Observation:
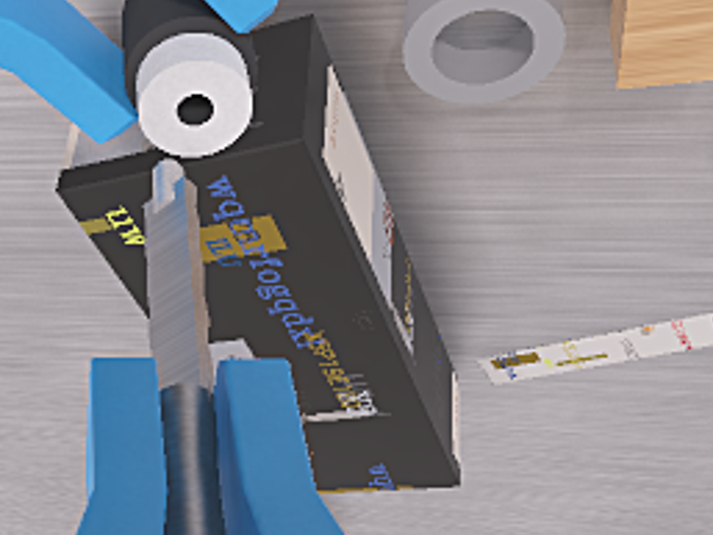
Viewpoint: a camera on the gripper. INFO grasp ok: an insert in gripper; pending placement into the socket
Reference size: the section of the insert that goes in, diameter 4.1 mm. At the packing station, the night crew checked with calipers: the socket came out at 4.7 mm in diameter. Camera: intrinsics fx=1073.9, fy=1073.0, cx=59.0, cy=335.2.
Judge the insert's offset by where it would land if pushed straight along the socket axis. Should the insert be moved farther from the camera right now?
No
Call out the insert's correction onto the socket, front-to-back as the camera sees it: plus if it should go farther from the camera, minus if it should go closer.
-7.0 mm
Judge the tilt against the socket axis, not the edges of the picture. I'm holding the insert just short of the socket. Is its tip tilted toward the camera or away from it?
Toward the camera.
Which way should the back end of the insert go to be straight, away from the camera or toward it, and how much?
Toward the camera, 2 degrees.
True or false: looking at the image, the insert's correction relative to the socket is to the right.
True
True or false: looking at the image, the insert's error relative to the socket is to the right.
False
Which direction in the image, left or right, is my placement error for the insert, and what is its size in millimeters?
Left, 4.3 mm
